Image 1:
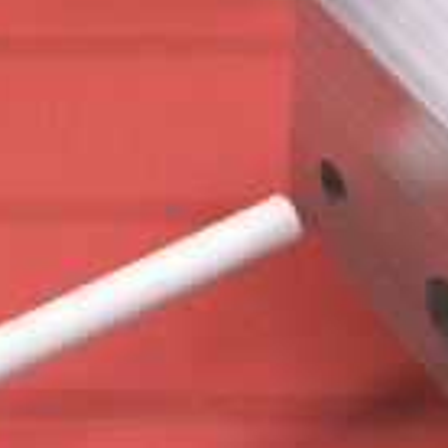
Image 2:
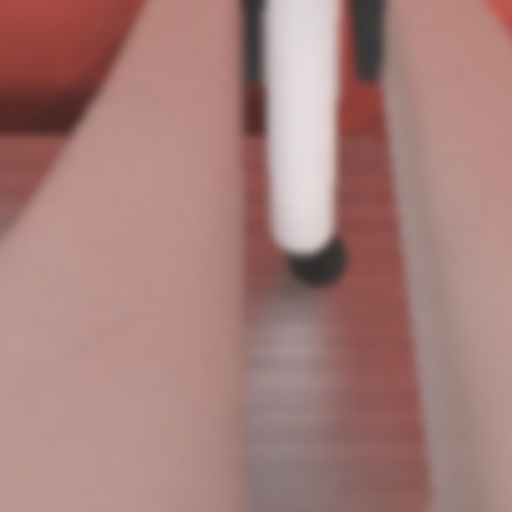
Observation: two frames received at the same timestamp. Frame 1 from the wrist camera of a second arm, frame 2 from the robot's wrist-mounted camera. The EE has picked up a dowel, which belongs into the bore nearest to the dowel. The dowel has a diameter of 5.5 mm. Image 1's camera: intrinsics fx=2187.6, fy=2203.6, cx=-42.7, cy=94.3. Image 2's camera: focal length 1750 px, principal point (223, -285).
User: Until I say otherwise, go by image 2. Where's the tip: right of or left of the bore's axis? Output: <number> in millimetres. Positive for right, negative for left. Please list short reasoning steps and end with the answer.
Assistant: Tip at (301, 223), bore at (317, 257)
Gap along the axis ≈ 7.3 mm
Pushed straight in, it lands at (299, 256)
Its miss has a component of 18.3 px left
Scale that way ≈ 10.67 px/mm
Offset = 18.3 / 10.67 = 1.7 mm
Answer: -1.7
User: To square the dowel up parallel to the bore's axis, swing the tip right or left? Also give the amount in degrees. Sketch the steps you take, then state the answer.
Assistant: Tip at (301, 223)
30 mm back along its center line: (301, 57)
If it were straight, that would be at (314, 56)
The difference has a component of 12.9 px left
At about 12.87 px/mm, that's 12.9 / 12.87 = 1.0 mm
Its back end leans asin(1.0 / 30) = 2° that way, so its tip points right
Answer: Left, 2°
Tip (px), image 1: (287, 217)
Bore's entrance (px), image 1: (333, 183)
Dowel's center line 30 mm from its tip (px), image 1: (60, 325)
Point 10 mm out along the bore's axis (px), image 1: (259, 216)
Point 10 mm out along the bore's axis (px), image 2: (322, 210)
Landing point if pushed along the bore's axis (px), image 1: (341, 193)
